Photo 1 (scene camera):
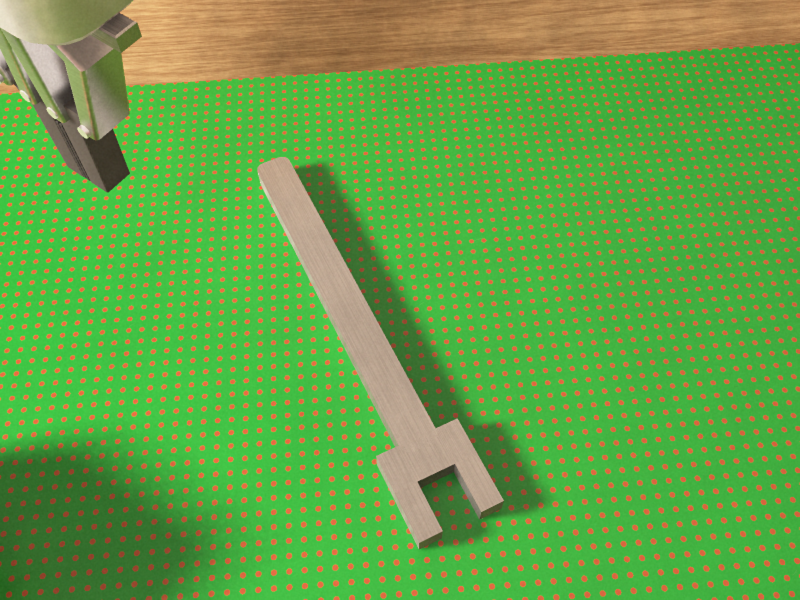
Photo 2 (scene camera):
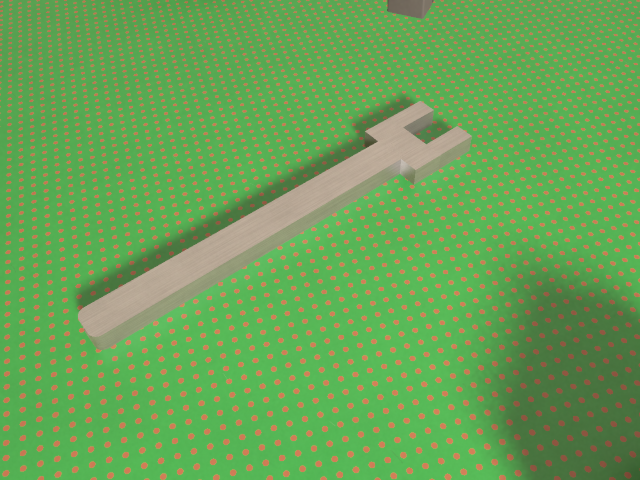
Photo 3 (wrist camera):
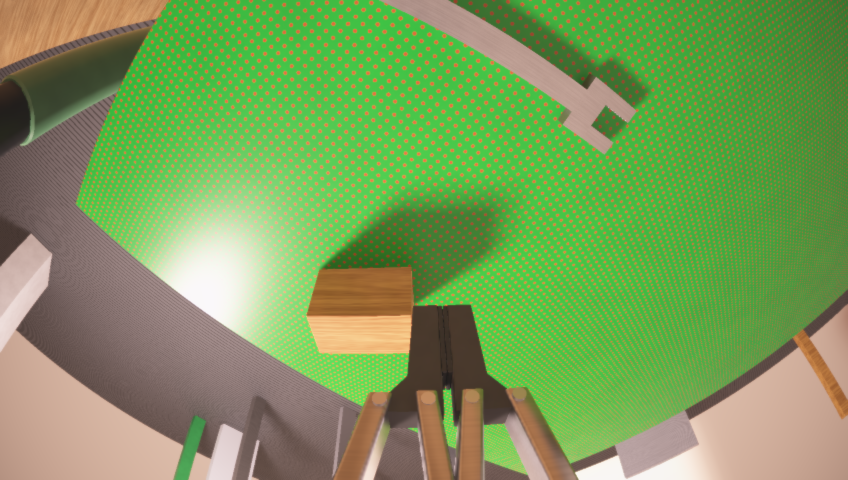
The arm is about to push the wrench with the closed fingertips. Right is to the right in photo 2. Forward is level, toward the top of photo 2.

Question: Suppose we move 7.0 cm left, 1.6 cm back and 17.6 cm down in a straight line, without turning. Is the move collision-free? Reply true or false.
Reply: true
